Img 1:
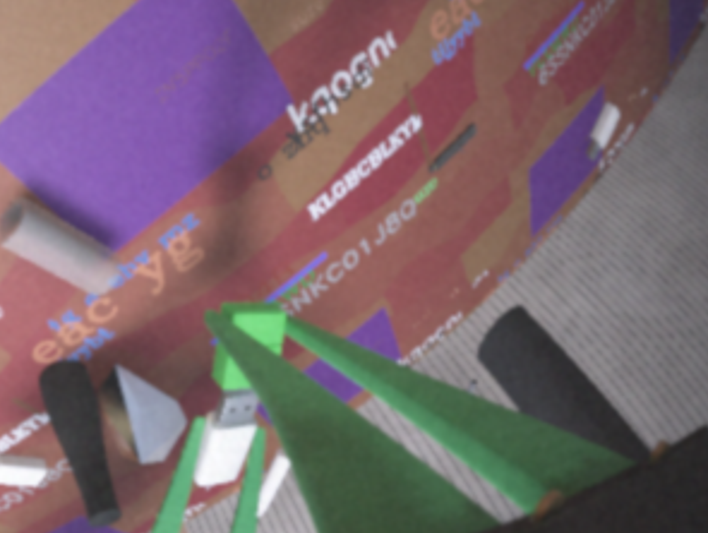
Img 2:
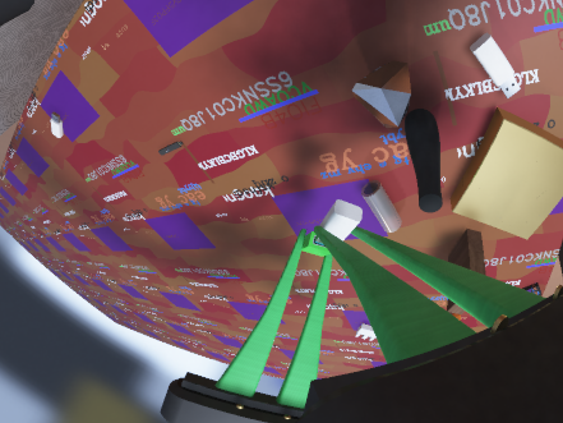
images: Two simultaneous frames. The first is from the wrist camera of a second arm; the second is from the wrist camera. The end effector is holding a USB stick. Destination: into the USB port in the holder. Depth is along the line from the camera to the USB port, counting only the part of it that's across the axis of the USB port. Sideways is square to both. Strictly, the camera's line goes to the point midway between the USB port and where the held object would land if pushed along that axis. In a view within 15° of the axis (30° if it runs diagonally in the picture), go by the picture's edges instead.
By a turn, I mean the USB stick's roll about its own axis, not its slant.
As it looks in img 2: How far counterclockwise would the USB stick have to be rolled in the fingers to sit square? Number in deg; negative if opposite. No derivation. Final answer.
+24

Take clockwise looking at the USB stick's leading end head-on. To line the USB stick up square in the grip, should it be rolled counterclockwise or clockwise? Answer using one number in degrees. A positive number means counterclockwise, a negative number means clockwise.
-24

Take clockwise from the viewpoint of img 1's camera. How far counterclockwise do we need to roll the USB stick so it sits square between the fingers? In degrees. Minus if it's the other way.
-24

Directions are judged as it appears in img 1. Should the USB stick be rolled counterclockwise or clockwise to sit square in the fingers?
Clockwise
